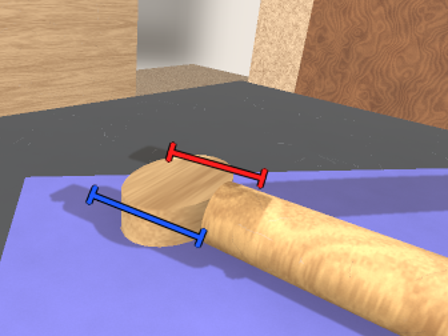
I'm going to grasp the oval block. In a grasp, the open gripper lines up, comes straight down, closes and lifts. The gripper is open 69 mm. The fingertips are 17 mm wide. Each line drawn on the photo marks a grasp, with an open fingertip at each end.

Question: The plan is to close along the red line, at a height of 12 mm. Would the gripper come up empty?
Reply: Yes.
